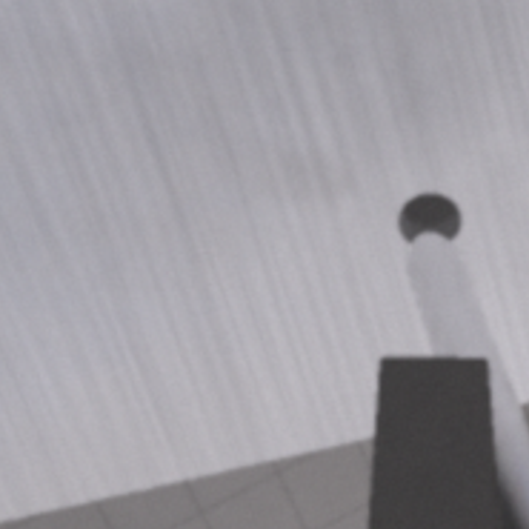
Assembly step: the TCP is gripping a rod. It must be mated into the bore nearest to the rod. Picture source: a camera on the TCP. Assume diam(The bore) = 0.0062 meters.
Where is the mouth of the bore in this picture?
[429, 221]

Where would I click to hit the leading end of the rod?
[427, 246]

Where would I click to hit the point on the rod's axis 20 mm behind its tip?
[471, 367]

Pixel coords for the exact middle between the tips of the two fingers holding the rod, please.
[527, 472]

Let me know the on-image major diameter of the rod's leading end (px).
31

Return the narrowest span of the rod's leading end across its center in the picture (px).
26

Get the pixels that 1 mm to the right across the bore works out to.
10.4

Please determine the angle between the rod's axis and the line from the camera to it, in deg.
32

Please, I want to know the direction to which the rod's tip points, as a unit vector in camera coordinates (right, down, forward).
[-0.13, -0.57, 0.81]

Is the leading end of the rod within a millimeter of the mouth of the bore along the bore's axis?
no

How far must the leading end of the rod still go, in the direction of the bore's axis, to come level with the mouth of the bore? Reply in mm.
10 mm

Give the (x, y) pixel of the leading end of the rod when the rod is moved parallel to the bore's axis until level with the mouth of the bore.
[424, 195]

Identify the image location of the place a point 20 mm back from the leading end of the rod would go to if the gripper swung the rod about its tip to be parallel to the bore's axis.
[436, 363]

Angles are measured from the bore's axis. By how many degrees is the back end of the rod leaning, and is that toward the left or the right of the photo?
8°, toward the right.

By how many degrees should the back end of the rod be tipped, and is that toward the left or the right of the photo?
8°, toward the left.

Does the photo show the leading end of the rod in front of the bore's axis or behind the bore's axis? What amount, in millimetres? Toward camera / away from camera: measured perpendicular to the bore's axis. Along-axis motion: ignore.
3 mm in front

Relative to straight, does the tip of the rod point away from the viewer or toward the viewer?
toward

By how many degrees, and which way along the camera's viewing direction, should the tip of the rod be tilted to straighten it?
2° away from the camera
